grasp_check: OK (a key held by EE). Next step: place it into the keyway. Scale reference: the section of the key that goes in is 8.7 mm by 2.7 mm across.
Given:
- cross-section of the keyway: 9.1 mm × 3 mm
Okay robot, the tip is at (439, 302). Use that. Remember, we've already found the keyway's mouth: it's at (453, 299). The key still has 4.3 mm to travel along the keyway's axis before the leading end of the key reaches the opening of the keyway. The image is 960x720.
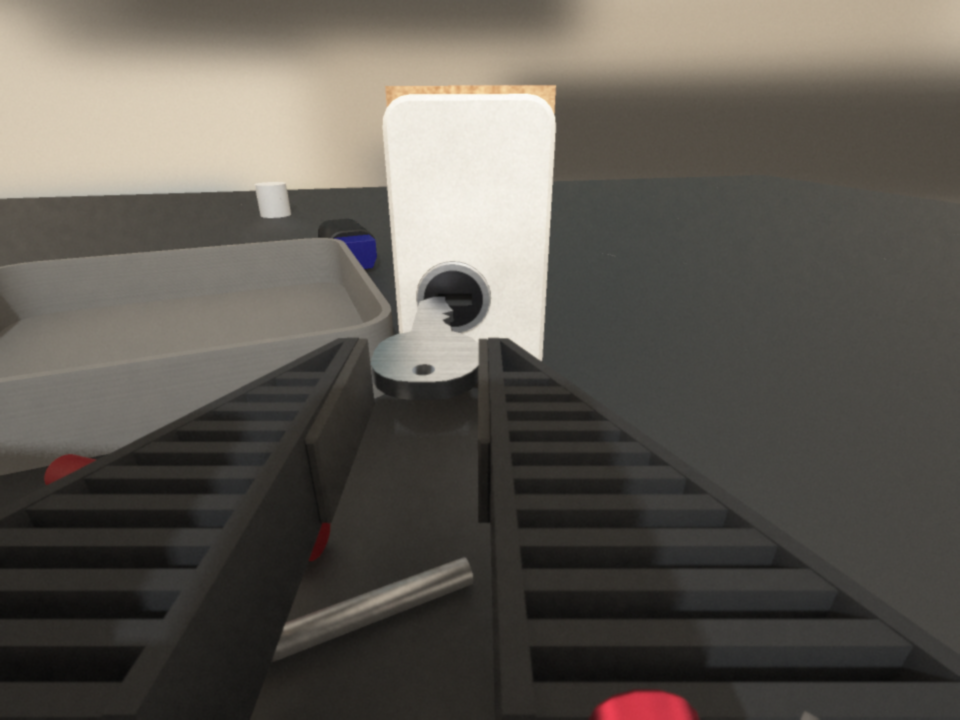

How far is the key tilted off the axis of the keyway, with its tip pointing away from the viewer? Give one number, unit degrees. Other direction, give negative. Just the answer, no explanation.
-2.6
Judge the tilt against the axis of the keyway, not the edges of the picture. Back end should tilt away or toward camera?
toward
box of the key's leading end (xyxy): [433, 296, 445, 307]
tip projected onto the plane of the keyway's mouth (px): (440, 296)
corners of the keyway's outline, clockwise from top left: (434, 293), (471, 293), (471, 305), (435, 305)
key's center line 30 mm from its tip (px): (427, 363)
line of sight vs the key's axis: 22.7°
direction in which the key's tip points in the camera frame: [0.01, -0.48, 0.88]
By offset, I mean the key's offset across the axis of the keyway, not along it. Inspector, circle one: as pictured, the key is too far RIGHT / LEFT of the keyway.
Left
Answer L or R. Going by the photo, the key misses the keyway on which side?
L
